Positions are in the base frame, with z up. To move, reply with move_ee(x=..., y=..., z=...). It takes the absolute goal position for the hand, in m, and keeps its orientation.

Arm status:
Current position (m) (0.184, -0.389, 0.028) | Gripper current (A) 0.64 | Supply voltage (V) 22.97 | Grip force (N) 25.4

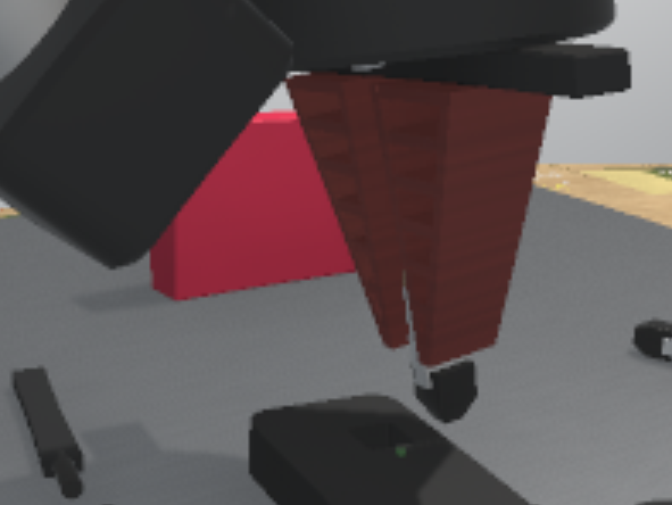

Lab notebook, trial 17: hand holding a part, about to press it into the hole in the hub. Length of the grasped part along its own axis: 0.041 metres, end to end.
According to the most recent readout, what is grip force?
25.4 N
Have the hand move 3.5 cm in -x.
move_ee(x=0.149, y=-0.389, z=0.028)
